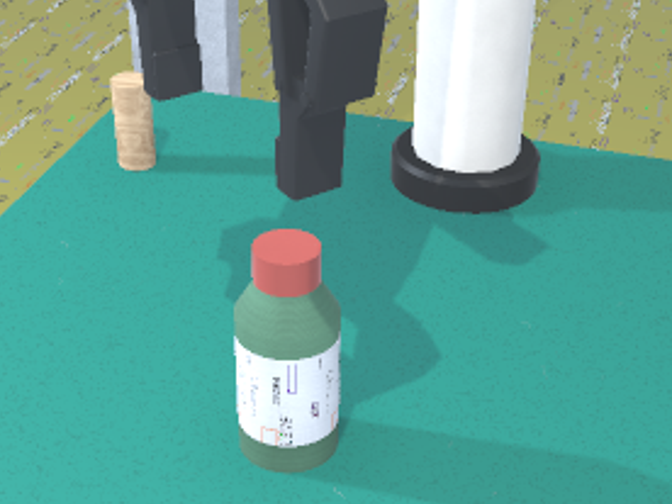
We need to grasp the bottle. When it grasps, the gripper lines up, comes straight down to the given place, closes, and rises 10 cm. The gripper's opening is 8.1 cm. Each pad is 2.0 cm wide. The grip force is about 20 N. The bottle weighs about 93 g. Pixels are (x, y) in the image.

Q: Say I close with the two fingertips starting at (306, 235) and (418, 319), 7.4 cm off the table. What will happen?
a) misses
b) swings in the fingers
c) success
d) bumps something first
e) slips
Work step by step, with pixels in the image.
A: Way in: clear.
Between the pads: nothing. They close 0.7 cm to the side of it.
Answer: a
